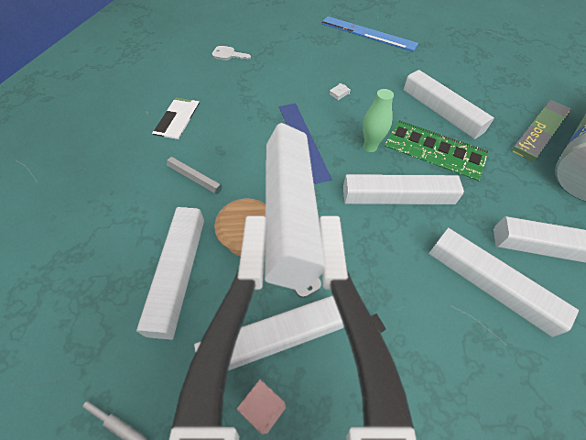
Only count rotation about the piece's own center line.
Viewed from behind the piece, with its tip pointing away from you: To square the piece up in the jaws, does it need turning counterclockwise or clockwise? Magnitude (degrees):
28 deg counterclockwise
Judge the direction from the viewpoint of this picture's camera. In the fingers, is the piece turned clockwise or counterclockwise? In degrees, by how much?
28 deg clockwise
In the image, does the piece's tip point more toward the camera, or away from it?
away
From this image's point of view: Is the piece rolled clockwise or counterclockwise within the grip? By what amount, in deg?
28 deg clockwise
